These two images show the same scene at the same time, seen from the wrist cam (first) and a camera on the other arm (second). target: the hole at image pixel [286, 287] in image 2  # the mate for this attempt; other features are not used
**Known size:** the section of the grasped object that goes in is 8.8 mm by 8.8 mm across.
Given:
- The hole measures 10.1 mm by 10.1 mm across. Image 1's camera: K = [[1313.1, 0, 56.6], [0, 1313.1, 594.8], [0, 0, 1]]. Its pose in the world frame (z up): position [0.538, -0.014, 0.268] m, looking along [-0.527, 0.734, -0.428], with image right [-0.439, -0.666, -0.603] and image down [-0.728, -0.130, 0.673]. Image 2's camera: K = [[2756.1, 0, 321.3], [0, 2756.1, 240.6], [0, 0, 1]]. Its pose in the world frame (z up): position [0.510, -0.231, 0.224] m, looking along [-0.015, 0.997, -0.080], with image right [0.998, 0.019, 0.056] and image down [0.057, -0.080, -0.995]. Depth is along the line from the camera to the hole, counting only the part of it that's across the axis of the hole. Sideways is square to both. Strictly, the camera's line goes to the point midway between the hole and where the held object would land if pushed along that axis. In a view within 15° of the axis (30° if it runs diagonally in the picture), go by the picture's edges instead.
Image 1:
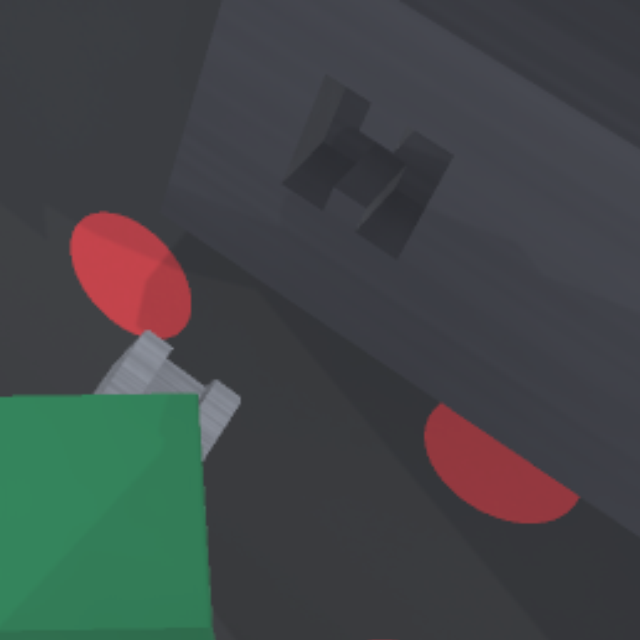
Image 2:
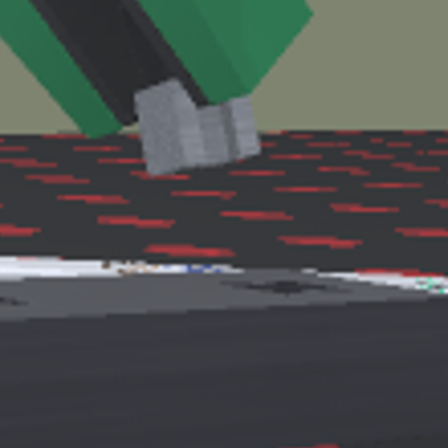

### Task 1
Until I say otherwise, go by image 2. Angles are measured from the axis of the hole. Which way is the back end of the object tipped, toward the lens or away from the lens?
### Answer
Away from the lens
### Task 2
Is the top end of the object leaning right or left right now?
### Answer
Left
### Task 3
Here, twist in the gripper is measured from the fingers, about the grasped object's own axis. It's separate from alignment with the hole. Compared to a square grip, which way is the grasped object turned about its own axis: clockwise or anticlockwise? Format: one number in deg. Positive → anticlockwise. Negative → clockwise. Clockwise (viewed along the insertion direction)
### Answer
-16
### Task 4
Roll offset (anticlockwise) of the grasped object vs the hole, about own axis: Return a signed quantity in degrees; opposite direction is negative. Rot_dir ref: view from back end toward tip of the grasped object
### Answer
-16
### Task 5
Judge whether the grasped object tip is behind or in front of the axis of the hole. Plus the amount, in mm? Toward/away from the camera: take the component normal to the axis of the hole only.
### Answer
14 mm behind
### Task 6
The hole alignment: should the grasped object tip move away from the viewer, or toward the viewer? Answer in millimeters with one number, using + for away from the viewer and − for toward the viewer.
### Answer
-14
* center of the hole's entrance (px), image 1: (362, 170)
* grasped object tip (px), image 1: (177, 378)
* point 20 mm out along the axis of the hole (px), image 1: (200, 343)
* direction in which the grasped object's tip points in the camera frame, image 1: [0.54, -0.82, 0.21]
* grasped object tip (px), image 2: (204, 165)
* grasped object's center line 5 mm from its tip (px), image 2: (195, 118)
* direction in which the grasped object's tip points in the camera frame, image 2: [0.19, 0.98, -0.02]
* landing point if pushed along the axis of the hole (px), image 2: (199, 268)
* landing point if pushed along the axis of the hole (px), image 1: (253, 297)
